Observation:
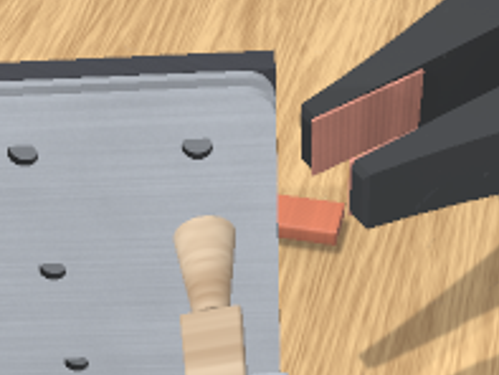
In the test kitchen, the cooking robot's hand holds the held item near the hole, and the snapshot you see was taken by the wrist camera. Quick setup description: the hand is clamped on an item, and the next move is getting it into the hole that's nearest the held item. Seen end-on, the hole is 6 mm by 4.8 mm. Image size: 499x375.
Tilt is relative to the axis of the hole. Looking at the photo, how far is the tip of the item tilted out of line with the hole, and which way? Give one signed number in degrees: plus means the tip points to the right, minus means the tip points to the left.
-4°
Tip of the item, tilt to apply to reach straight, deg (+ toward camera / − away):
9°
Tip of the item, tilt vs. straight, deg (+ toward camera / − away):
-9°
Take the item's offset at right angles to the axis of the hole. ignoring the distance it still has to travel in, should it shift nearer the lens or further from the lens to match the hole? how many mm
nearer the lens, 1 mm
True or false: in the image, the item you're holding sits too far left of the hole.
False
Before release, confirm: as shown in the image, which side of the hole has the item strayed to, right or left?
Right
